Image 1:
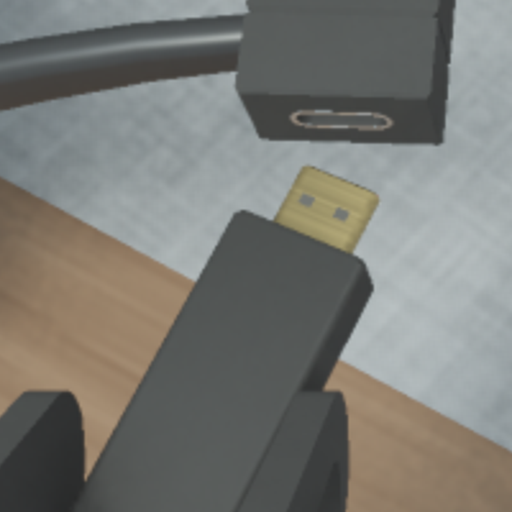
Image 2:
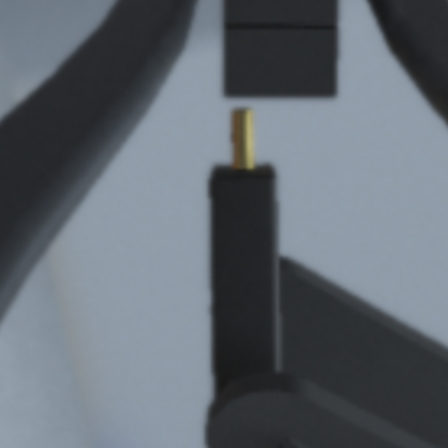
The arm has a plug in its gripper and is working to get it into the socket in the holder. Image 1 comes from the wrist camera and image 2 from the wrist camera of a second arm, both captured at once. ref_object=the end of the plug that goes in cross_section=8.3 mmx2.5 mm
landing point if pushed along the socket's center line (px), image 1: (347, 136)
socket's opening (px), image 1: (341, 120)
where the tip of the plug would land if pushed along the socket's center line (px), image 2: (242, 69)
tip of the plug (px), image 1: (342, 181)
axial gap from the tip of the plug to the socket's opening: 4.7 mm
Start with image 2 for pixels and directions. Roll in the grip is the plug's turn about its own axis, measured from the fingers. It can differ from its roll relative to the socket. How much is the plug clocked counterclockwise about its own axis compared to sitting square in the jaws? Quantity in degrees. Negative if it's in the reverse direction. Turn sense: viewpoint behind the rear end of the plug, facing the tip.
0
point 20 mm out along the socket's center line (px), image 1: (318, 326)
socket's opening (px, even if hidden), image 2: (277, 69)
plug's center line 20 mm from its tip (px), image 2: (244, 279)
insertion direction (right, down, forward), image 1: [0.03, -0.90, 0.43]
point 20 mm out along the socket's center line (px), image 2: (275, 223)
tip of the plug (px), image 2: (242, 107)
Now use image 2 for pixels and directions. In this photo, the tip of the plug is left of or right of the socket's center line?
left
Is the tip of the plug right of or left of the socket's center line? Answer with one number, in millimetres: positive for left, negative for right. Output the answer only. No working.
4.0
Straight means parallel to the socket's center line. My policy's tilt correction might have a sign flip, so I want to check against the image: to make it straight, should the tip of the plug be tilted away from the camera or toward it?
The tip should be tilted toward the camera.
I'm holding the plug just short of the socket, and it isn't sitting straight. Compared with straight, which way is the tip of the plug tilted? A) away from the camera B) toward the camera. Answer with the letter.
A
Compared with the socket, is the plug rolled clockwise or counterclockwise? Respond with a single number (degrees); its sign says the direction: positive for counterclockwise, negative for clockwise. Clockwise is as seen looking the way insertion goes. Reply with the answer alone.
0
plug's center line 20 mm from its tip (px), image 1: (241, 371)
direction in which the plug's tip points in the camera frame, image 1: [0.39, -0.83, 0.41]
